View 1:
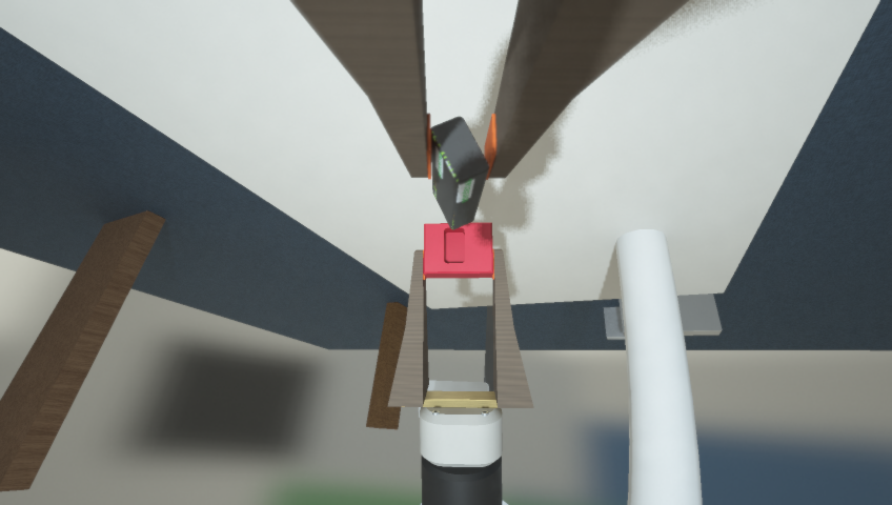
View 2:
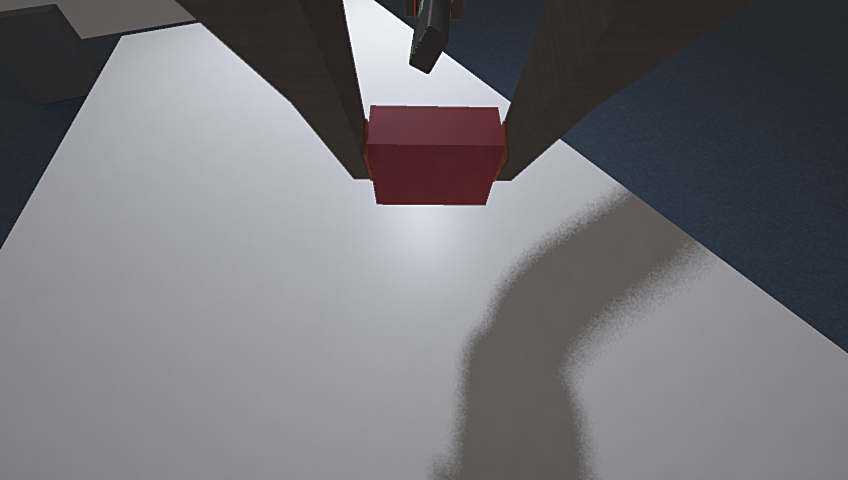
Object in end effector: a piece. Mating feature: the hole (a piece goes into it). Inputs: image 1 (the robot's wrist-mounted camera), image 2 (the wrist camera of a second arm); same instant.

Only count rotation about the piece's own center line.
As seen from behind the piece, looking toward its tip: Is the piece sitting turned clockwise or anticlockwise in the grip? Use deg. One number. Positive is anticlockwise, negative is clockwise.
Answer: +25

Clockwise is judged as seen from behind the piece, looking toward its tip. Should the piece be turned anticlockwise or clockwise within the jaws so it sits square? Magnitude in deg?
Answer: 25 degrees clockwise

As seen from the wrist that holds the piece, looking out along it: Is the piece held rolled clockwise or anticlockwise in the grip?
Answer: anticlockwise

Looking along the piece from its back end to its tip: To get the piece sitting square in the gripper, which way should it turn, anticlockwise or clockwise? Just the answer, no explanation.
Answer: clockwise
